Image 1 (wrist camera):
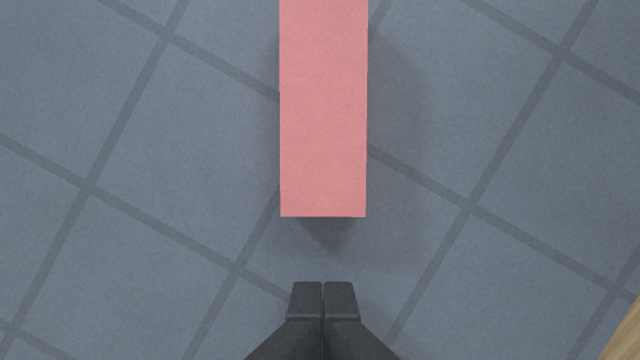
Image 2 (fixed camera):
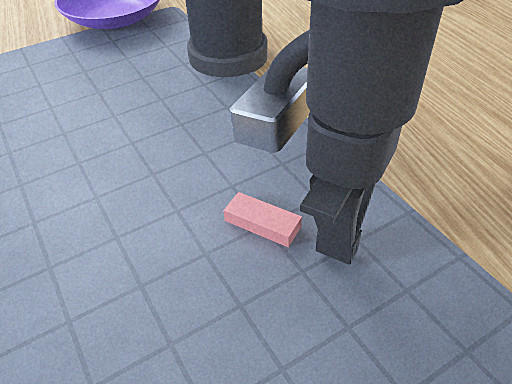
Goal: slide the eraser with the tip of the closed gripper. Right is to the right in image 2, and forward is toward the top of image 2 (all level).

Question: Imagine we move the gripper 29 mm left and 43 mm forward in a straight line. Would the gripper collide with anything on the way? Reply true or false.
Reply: true
